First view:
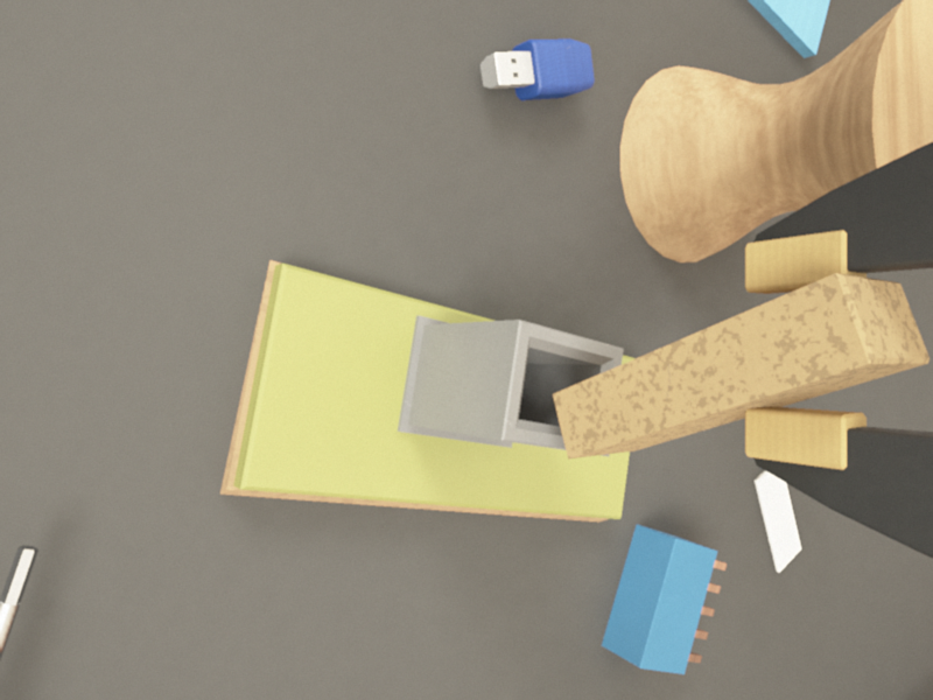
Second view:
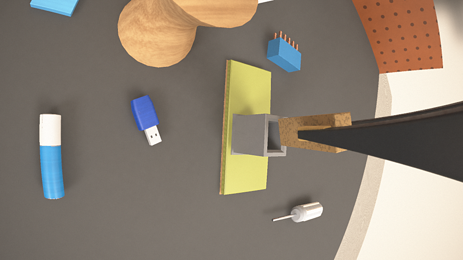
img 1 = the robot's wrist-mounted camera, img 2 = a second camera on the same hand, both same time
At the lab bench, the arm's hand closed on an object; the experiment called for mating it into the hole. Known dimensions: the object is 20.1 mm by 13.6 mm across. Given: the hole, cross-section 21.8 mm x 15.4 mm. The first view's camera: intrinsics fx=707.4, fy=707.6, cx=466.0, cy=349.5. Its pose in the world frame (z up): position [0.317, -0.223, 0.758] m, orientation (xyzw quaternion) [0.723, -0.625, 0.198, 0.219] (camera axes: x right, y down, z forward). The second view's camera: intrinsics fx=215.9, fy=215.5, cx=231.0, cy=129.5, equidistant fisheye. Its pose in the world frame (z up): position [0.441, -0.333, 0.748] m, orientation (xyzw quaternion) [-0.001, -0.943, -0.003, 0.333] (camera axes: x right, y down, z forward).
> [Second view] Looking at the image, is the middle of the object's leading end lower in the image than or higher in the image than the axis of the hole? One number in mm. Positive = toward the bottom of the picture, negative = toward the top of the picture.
-3.8
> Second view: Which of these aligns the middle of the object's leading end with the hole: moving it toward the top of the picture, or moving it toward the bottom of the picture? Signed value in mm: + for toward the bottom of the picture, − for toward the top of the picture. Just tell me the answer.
3.8
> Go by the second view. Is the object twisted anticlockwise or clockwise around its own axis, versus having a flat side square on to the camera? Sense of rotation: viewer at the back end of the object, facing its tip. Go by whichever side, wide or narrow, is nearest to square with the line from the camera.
anticlockwise
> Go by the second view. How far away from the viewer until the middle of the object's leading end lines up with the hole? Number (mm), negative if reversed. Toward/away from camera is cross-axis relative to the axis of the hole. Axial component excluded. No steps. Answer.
-6.3
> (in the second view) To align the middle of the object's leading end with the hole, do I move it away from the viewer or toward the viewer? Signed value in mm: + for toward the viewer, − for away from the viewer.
6.3
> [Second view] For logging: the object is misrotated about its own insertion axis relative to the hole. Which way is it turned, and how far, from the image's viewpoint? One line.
counterclockwise 10.8 degrees
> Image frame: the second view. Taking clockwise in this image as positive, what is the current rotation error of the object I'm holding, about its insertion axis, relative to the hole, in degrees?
-10.8°
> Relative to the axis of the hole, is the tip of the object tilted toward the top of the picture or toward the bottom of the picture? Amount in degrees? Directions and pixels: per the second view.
0.6 degrees up
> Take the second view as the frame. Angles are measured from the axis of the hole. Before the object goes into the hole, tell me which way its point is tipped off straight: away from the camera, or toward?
Away
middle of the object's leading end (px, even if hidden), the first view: (592, 424)
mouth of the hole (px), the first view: (567, 391)
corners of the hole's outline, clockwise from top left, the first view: (534, 347), (607, 365), (598, 433), (524, 420)
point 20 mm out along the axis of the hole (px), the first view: (639, 396)
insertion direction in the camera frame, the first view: [-0.57, 0.00, 0.82]
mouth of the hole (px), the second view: (276, 135)
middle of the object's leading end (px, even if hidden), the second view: (286, 131)
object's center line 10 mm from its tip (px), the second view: (293, 131)
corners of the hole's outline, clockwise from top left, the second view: (270, 120), (283, 122), (282, 150), (268, 150)
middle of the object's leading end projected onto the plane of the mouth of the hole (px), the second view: (282, 131)
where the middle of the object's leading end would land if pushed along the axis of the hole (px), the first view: (577, 422)
